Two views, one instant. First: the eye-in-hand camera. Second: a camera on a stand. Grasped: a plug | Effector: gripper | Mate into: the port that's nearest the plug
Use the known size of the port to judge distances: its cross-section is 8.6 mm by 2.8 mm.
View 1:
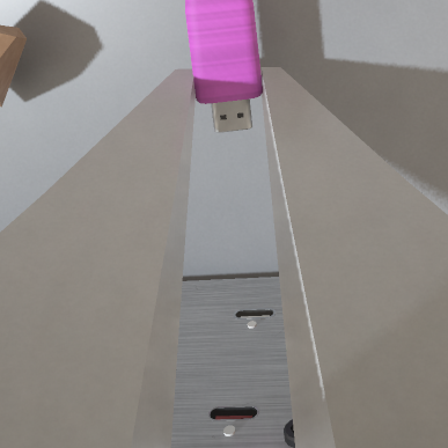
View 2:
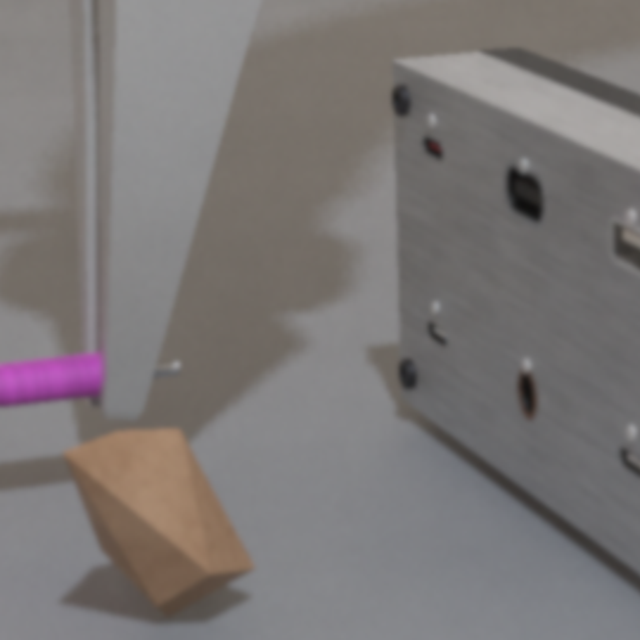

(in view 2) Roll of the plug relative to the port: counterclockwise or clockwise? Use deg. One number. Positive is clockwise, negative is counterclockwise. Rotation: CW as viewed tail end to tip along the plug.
-9
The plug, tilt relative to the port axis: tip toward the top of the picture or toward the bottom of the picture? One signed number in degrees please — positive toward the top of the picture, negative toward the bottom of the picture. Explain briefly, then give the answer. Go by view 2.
Tip at (173, 365)
20 mm back along its center line: (45, 380)
If it were straight, that would be at (45, 380)
The difference has a component of 0.0 px toward the bottom of the picture
At about 6.64 px/mm, that's 0.0 / 6.64 = 0.0 mm
Its tail end leans asin(0.0 / 20) = 0° that way
Answer: 0
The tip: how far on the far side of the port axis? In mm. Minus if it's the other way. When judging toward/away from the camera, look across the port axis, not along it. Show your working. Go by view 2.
View 2: tip at (173, 365), port at (437, 334)
View 1: tip at (233, 129), port at (254, 313)
Let g be the gap along the axis, d the offset away from view 2's camera, and s the offset downward in view 2
s ≈ 0.0 mm
In view 2 it looks 40.5 mm out along the axis: 0.94 g + 0.34 d = 40.5
In view 1 it looks 0.1 mm across the axis (right is positive): 1.0 d - 0.08 s = 0.1
Solving: g = 43.0 mm, d = 0.1 mm
Answer: 0.1
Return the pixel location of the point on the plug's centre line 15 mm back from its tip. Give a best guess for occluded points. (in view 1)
(225, 61)
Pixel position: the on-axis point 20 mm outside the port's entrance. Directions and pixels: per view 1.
(244, 230)
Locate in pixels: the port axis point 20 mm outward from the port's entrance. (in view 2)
(316, 348)
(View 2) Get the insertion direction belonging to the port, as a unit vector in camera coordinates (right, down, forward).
[0.95, -0.12, 0.30]
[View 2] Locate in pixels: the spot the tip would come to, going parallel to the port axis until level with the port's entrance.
(436, 333)
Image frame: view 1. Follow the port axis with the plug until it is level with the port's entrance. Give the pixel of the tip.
(255, 313)
